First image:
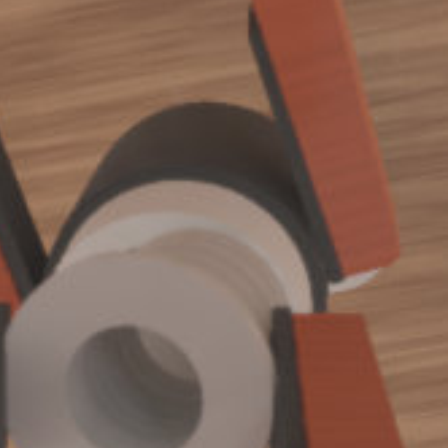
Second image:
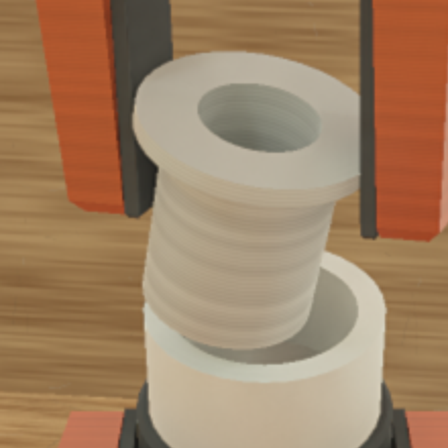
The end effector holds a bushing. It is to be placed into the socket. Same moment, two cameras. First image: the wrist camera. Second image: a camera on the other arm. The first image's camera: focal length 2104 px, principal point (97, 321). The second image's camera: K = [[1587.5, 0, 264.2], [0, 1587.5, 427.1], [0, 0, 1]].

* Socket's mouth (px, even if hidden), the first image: (170, 344)
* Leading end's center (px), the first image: (198, 320)
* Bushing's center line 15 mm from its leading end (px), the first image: (154, 370)
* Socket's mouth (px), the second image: (264, 308)
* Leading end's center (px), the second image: (227, 294)
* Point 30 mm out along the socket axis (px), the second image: (264, 48)
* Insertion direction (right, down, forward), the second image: [0.00, 0.77, 0.64]
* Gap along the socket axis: 3.5 mm
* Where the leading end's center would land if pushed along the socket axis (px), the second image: (227, 321)
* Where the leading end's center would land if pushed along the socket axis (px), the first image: (201, 310)
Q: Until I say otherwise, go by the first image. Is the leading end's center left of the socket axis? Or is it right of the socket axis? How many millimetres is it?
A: 1.9 mm right
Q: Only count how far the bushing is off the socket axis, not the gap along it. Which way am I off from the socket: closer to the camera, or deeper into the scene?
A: Closer to the camera.
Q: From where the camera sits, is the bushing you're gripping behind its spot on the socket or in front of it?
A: In front
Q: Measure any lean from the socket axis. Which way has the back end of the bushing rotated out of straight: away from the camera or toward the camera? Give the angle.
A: Away from the camera, 3°
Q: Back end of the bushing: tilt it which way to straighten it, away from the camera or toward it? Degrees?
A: Toward the camera, 3°
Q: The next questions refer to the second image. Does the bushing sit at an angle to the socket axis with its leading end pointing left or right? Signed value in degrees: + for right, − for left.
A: -9
